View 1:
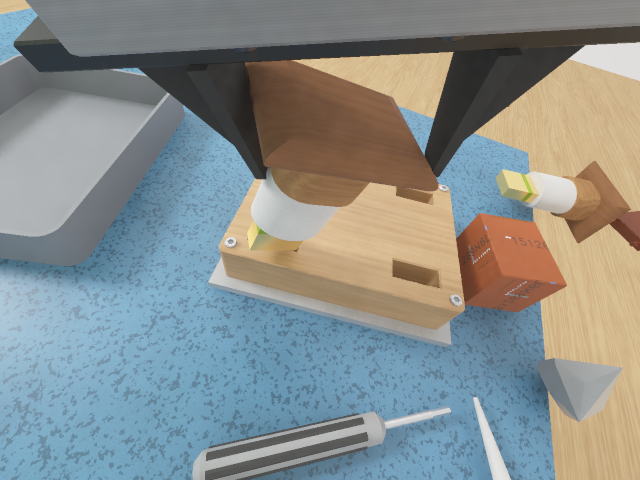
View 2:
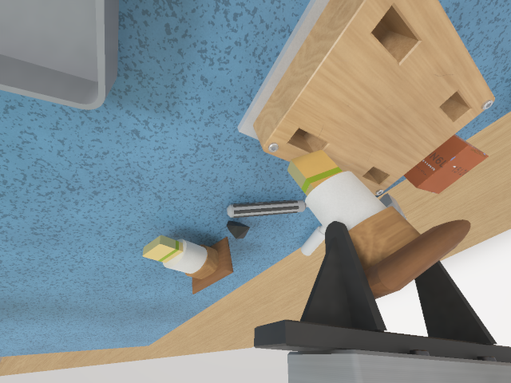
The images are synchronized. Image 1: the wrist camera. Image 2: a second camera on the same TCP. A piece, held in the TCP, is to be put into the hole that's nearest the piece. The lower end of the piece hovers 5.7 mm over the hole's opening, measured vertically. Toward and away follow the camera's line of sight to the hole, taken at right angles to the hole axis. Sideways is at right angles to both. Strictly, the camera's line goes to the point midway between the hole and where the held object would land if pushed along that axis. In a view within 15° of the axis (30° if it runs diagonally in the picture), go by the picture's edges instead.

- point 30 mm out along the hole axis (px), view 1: (277, 197)
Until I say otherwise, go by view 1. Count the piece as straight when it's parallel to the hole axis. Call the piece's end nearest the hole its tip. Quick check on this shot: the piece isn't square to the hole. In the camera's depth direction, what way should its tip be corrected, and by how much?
Toward the camera, 5°
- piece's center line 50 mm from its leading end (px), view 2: (361, 225)
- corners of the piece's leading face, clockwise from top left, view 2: (291, 159), (320, 149), (316, 159), (287, 169)
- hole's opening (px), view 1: (275, 237)
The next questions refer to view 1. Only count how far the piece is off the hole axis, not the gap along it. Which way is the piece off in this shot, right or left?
It's off to the left.
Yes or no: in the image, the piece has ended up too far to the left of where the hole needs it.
Yes
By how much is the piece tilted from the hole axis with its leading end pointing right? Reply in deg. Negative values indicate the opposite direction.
-17
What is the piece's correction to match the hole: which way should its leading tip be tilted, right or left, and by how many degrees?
Right, 17 degrees
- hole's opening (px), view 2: (308, 143)
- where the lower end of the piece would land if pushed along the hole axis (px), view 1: (271, 249)
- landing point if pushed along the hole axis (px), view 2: (300, 153)
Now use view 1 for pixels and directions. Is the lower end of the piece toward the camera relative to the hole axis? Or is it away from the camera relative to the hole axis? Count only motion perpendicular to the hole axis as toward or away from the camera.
toward
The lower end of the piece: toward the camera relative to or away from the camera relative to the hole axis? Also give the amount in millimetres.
toward, 7.9 mm
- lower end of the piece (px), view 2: (304, 159)
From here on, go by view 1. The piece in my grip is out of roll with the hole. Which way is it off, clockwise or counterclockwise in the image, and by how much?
Counterclockwise, by 28°.
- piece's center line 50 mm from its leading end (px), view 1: (313, 175)
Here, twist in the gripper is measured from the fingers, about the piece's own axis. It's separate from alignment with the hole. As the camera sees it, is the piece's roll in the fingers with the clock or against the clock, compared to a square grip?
against the clock
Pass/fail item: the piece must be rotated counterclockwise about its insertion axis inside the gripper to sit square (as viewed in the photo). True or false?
False
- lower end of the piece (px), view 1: (271, 242)
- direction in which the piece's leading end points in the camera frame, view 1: [-0.44, 0.49, 0.75]
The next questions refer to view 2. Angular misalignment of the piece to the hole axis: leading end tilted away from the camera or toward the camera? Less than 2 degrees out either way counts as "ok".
toward
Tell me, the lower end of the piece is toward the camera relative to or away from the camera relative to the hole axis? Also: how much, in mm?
away, 3.5 mm
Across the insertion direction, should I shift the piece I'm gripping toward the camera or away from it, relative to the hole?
I should shift it toward the camera.
